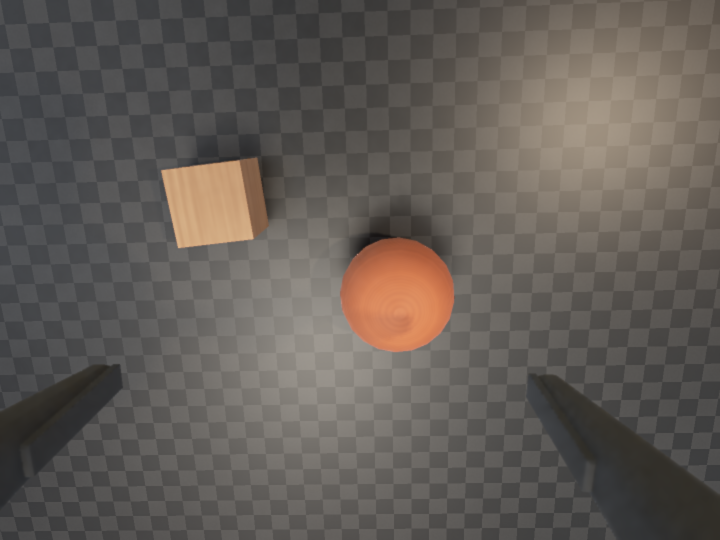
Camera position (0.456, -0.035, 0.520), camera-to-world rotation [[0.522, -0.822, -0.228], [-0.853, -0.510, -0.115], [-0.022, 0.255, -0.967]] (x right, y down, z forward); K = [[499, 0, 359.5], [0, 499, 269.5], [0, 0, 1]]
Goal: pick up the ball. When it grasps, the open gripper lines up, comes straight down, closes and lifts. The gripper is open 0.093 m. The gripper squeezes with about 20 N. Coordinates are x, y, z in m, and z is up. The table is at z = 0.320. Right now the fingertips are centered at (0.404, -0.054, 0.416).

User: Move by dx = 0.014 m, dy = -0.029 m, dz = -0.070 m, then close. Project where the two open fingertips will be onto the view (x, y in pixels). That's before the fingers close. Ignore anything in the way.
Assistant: (301, 297) and (555, 302)

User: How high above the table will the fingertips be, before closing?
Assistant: 0.026 m

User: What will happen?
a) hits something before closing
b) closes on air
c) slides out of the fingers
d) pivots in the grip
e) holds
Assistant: e

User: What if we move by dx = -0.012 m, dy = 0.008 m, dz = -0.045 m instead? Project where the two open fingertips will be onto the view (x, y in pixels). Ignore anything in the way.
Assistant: (152, 327) and (442, 333)

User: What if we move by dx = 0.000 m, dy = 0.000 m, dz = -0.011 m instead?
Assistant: (143, 355) and (513, 363)
